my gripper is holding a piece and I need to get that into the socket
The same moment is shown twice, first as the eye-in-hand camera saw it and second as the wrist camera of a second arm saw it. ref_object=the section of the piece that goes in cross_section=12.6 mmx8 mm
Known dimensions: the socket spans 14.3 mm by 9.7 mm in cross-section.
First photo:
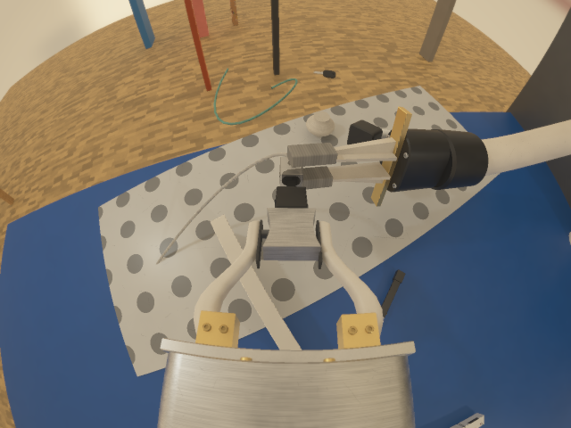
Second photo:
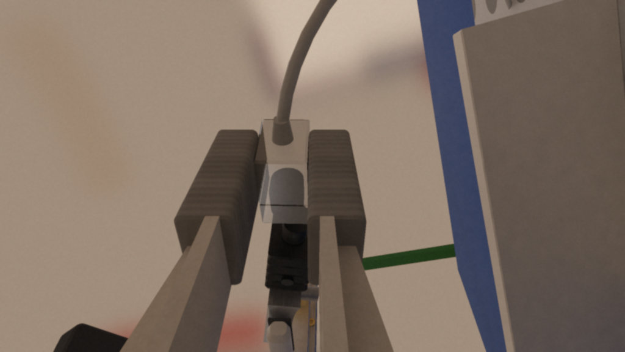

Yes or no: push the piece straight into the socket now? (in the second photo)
No. Swing the piece's tail end 8 deg to the right, pivoting on its tip. Shift the piece 2.2 mm to the left. Then slide it straight in.
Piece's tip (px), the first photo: x=291, y=190
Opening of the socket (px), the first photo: x=291, y=181
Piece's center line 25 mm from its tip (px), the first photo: x=291, y=210
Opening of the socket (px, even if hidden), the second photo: x=287, y=200
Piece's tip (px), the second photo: x=296, y=217
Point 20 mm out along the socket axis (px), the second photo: x=291, y=239
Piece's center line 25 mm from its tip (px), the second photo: x=288, y=260
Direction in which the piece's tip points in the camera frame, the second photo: [0.14, -0.70, -0.70]
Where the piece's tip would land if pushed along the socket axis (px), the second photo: x=295, y=200
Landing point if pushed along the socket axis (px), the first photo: x=291, y=183

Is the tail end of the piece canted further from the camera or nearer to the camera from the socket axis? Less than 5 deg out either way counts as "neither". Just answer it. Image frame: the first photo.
Nearer
